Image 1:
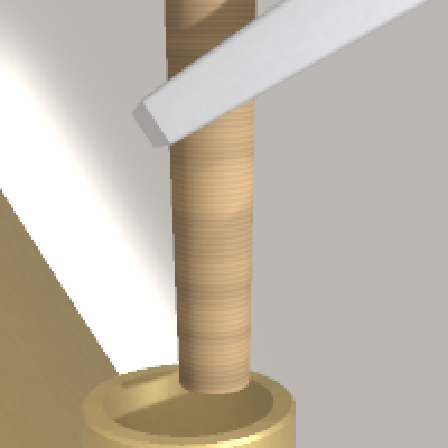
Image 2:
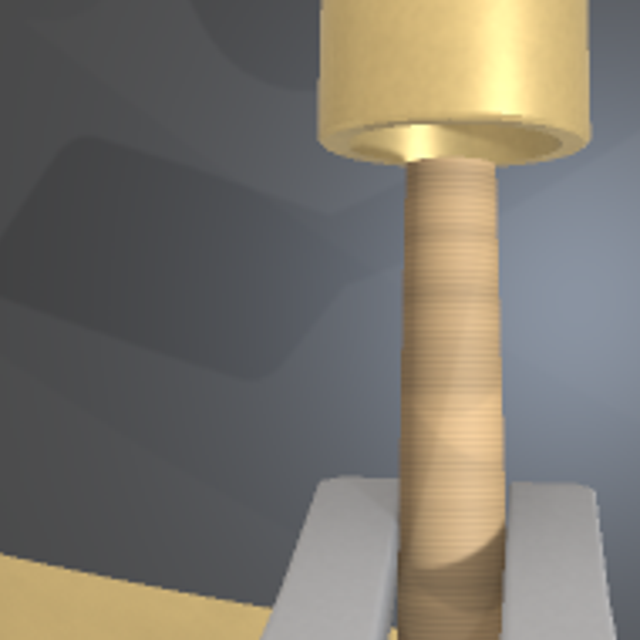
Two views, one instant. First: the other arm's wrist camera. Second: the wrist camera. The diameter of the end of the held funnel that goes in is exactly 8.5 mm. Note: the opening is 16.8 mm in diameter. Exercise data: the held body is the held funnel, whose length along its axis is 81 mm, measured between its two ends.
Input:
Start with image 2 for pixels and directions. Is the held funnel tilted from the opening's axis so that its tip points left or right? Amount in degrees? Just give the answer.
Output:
0°
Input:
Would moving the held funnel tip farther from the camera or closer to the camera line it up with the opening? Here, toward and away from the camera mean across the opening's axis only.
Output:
farther
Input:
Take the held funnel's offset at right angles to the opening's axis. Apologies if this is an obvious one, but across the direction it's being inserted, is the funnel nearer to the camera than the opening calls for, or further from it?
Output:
nearer
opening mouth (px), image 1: [188, 400]
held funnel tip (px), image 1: [214, 381]
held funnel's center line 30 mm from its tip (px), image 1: [210, 68]
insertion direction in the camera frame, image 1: [0.01, 0.96, 0.28]
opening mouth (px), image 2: [454, 145]
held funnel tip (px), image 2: [450, 165]
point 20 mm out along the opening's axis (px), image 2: [455, 404]
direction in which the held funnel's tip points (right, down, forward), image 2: [-0.01, -0.96, 0.28]
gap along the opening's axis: 2 mm
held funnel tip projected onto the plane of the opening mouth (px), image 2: [450, 139]
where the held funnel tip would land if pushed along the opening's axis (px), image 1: [214, 400]
